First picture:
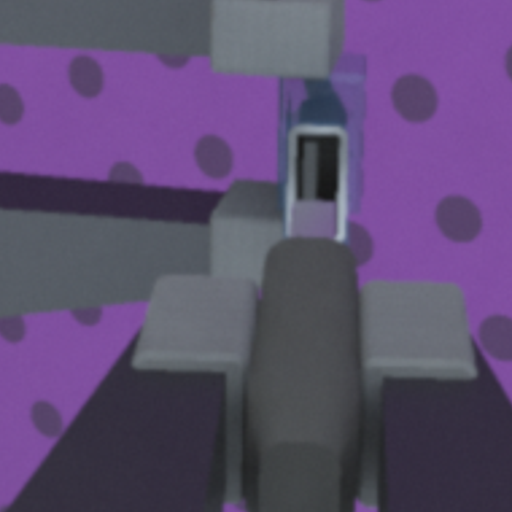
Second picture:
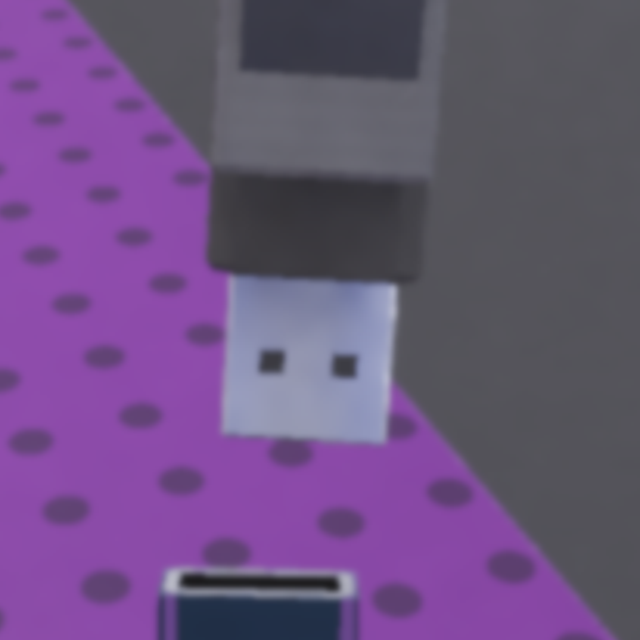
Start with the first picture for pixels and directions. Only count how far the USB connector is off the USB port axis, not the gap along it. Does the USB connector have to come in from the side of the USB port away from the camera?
Yes
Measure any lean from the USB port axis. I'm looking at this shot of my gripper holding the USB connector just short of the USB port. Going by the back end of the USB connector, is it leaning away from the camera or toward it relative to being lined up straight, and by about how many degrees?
Away from the camera, 2°
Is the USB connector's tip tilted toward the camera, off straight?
Yes.
